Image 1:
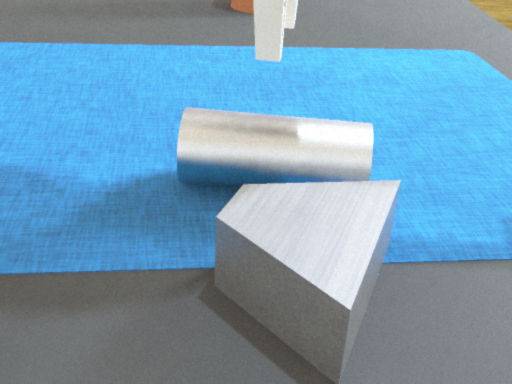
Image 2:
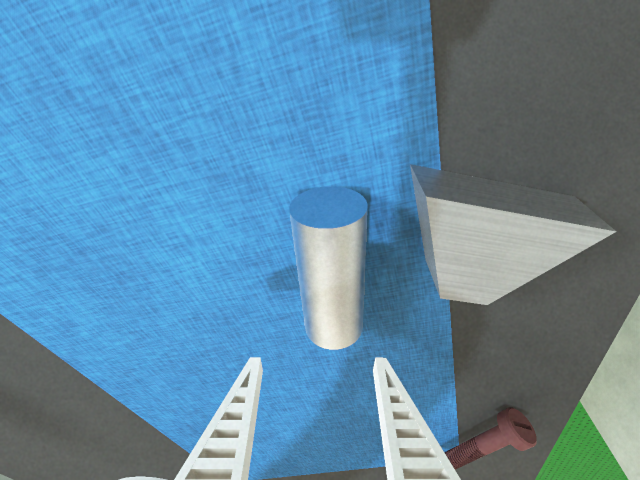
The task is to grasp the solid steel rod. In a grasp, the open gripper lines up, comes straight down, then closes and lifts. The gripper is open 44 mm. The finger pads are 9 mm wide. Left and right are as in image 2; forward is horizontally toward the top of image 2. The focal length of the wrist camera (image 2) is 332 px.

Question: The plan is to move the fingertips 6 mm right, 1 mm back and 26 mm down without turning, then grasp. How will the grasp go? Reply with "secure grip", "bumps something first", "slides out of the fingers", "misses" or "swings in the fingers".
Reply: misses

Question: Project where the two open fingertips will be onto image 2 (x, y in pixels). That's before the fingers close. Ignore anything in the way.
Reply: (282, 313) and (379, 313)

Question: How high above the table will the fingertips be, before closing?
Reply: 38 mm
